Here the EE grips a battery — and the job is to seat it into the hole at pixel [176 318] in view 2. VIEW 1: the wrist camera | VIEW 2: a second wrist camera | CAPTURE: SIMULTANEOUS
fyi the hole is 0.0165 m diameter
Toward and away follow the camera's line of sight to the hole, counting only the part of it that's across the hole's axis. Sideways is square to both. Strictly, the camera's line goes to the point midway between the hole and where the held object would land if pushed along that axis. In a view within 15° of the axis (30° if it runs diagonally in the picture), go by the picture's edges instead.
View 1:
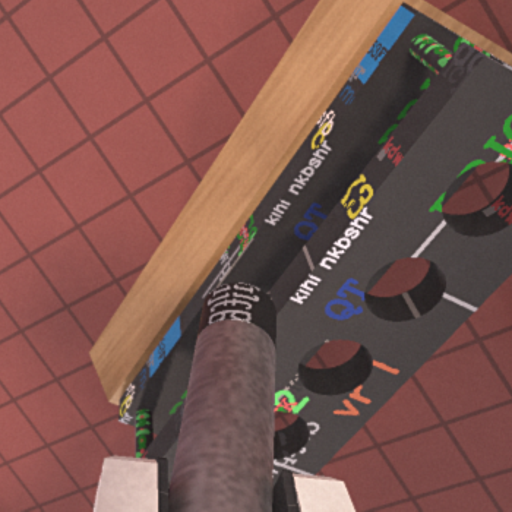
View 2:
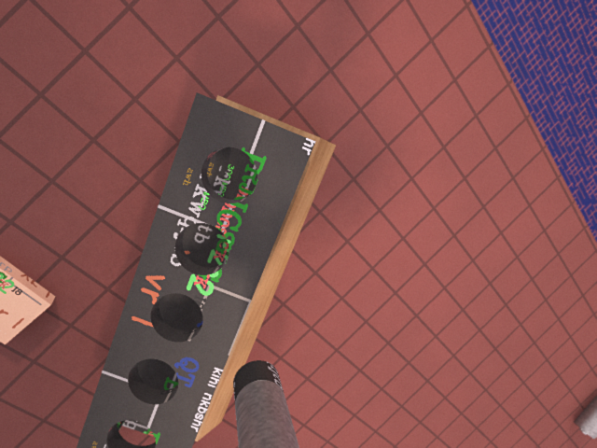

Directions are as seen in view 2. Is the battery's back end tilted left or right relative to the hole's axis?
Right
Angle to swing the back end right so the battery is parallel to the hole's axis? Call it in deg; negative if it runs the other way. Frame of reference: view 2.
-11
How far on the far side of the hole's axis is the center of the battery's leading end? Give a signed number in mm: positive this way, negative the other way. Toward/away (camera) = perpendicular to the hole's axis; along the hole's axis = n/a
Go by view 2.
+7.3
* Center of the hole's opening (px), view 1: (335, 368)
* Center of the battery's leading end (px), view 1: (239, 311)
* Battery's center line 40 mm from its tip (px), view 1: (220, 494)
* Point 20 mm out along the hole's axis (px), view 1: (364, 447)
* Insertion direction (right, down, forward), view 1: [-0.02, -0.46, 0.89]
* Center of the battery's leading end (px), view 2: (256, 380)
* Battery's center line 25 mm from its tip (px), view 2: (266, 437)
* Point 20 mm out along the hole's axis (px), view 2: (154, 349)
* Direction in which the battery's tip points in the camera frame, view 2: [-0.20, -0.20, 0.96]
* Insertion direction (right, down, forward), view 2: [0.01, -0.20, 0.98]
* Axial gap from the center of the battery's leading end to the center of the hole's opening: 5.4 mm
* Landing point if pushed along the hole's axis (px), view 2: (258, 371)
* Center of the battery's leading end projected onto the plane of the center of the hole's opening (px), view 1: (235, 293)
